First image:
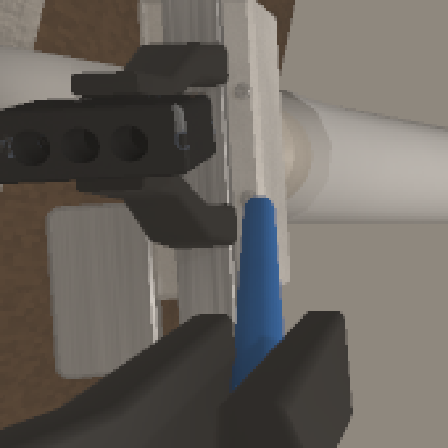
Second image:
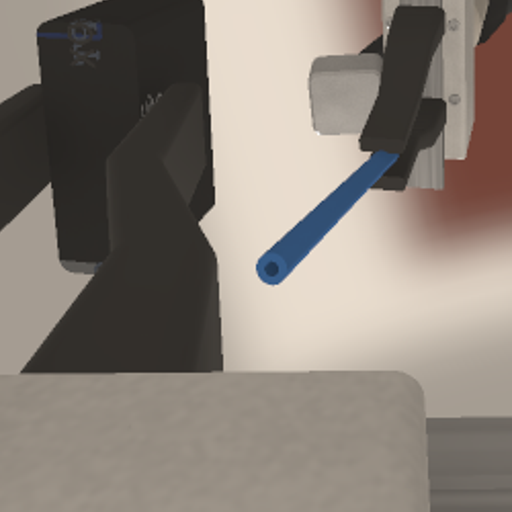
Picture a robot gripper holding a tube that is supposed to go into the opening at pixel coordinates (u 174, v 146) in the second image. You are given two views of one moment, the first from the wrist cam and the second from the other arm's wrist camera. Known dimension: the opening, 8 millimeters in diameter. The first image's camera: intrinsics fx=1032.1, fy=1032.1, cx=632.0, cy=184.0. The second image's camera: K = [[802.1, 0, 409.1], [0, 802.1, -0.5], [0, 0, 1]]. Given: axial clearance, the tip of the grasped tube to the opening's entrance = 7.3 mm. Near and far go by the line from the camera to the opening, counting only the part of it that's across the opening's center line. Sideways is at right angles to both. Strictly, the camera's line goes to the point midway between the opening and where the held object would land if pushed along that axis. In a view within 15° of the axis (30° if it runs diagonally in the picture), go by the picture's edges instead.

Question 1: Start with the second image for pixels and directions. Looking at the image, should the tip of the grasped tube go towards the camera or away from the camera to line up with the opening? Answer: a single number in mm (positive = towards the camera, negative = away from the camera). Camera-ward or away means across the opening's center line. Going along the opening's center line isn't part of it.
+11
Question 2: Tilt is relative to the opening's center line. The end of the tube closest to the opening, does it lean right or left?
It leans left.
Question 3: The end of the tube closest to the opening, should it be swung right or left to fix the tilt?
It should be swung right.
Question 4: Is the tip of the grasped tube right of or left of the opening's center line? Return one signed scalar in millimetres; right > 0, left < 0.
+30
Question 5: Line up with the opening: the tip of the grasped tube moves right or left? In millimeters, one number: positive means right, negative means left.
-30
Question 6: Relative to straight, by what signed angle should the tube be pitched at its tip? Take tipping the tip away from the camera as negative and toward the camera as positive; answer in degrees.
-8.5°
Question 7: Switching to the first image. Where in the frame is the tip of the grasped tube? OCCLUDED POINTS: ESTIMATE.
[259, 210]
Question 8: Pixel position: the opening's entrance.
[128, 143]
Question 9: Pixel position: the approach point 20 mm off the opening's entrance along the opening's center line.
[96, 158]
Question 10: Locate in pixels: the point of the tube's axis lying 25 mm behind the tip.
[259, 234]
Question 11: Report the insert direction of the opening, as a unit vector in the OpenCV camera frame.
[-0.15, -0.19, 0.97]
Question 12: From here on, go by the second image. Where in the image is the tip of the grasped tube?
[271, 268]
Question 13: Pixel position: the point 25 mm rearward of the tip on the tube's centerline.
[309, 231]
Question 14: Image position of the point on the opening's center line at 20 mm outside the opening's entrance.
[218, 109]
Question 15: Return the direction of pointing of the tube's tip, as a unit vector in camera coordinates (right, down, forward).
[-0.18, 0.01, -0.98]
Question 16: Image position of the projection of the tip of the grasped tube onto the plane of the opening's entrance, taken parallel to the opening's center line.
[258, 289]
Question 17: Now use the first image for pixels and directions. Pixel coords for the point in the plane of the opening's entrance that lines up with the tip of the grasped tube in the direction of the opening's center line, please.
[265, 203]
